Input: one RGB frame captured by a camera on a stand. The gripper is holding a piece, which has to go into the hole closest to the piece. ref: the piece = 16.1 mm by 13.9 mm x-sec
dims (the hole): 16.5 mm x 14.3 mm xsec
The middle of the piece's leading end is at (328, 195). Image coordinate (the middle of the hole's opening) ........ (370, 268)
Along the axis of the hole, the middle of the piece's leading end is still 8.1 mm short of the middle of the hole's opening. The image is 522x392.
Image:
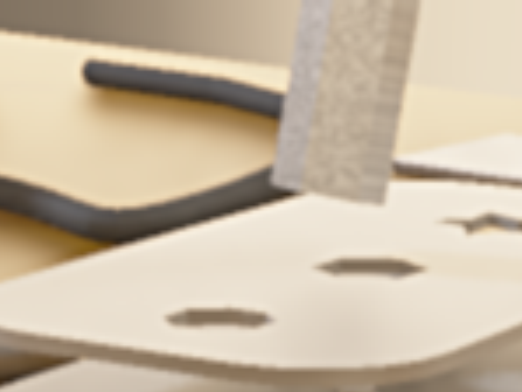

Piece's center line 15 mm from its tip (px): (346, 87)
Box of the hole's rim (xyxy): [313, 257, 426, 279]
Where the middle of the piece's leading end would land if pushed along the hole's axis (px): (329, 252)

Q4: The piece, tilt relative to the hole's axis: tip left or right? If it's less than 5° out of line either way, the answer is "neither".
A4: Left

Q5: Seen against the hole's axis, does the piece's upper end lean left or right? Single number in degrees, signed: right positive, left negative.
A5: +11

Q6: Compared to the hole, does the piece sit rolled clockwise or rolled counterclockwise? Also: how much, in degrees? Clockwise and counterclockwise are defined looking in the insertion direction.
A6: 0°

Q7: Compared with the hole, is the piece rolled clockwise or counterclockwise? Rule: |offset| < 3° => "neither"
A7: neither

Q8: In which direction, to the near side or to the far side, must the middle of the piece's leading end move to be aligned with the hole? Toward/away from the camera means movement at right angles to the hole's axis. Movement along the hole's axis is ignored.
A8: Near side

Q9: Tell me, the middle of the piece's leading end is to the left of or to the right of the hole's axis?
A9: Left

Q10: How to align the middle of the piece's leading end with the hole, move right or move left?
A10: Right

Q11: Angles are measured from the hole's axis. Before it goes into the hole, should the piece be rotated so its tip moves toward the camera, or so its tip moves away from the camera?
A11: It should be rotated so its tip moves away from the camera.

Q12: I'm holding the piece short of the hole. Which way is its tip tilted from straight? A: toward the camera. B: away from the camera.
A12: A
